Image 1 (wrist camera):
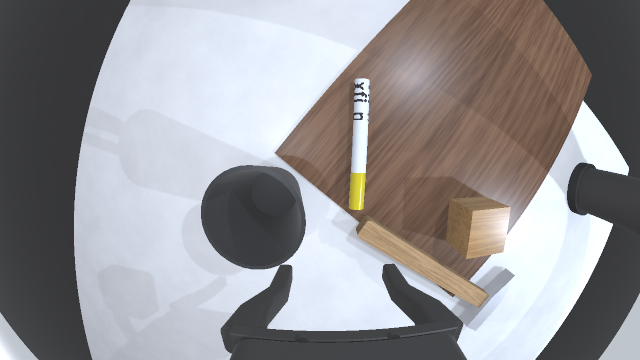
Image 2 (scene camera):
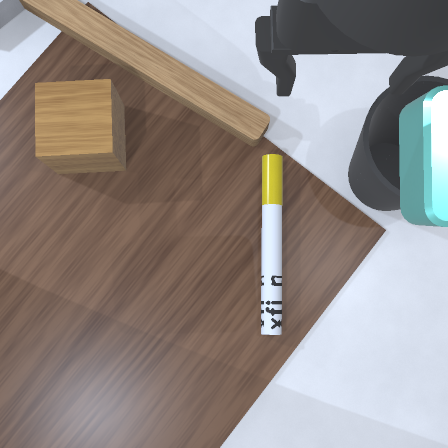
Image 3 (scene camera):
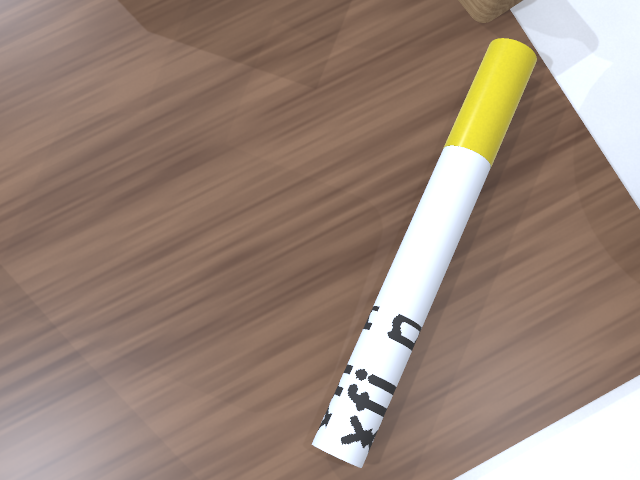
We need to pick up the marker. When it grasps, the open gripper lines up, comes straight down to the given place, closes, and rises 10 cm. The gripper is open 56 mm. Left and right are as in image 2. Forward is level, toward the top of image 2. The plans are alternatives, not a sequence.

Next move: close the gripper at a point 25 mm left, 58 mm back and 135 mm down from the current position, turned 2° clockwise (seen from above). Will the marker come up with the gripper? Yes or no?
Yes

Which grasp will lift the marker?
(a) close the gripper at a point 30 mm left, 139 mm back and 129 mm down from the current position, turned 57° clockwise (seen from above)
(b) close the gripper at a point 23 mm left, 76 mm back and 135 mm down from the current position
(b)

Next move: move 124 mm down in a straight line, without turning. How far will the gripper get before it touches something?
About 40 mm

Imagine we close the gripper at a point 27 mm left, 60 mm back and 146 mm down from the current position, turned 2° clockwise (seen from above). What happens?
A finger hits the table on the way in.

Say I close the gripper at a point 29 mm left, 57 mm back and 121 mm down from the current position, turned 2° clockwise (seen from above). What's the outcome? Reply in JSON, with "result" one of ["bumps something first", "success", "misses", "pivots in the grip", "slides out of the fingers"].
{"result": "misses"}

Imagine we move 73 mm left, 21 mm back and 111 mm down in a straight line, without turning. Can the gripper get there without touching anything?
Yes.
